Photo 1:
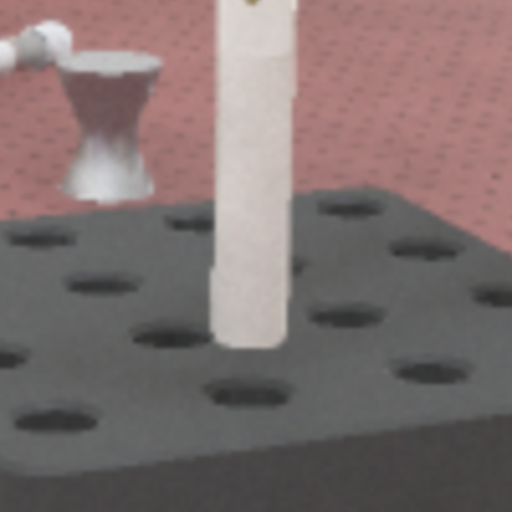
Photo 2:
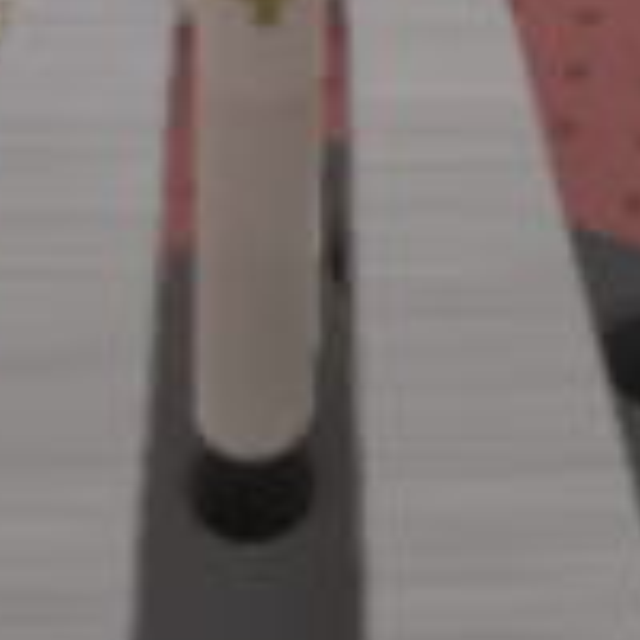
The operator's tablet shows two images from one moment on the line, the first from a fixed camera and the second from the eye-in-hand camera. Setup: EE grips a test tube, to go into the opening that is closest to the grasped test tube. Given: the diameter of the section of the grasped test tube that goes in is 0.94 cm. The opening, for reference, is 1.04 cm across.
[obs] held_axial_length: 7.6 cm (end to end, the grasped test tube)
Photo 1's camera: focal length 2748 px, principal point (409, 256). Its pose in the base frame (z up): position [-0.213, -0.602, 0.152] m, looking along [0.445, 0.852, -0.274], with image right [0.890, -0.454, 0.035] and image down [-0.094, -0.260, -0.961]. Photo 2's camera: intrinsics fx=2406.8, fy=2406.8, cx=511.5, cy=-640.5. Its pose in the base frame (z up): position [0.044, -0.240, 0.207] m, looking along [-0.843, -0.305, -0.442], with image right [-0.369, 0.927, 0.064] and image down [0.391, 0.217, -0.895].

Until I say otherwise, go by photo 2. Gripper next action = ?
It's lined up and straight, so slide it straight in.
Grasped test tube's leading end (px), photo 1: (249, 338)
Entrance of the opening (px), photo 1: (249, 392)
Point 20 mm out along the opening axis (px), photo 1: (253, 240)
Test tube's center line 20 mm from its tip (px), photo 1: (253, 186)
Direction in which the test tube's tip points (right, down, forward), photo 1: [-0.04, 0.96, 0.28]
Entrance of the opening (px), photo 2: (253, 479)
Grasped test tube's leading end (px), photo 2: (253, 413)
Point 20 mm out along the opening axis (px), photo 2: (257, 301)
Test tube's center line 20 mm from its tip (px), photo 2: (257, 228)
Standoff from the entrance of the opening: 7.2 mm
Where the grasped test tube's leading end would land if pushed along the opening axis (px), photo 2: (252, 475)
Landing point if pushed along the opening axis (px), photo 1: (248, 392)
